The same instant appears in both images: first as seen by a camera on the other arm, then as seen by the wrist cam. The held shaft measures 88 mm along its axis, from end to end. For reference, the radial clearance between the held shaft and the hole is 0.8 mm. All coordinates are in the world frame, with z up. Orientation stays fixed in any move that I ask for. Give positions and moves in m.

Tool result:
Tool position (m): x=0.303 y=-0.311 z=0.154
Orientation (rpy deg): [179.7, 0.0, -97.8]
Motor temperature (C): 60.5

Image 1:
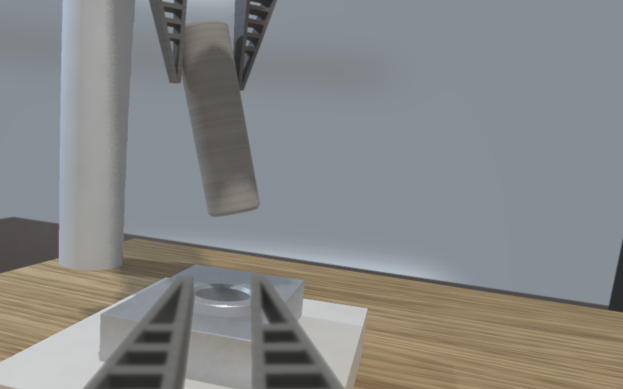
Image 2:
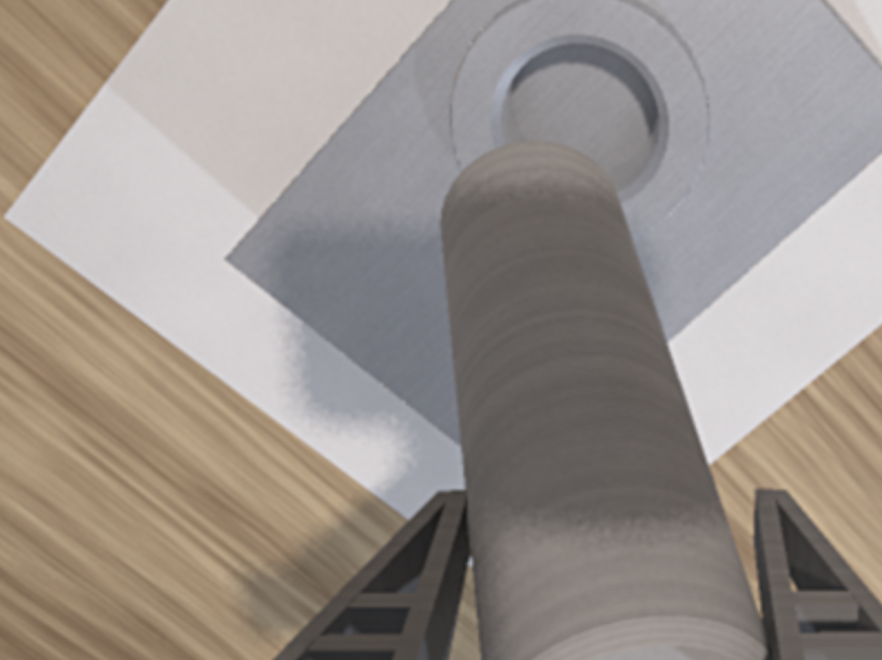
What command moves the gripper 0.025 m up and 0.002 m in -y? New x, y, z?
x=0.303 y=-0.313 z=0.179
